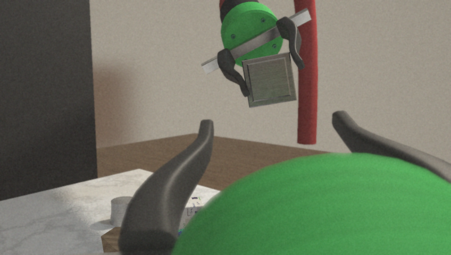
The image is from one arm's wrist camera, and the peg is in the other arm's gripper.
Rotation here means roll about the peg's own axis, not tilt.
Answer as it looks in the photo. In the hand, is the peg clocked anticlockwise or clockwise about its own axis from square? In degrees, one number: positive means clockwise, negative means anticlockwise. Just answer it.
16.8
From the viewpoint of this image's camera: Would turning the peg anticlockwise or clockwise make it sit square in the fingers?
Anticlockwise
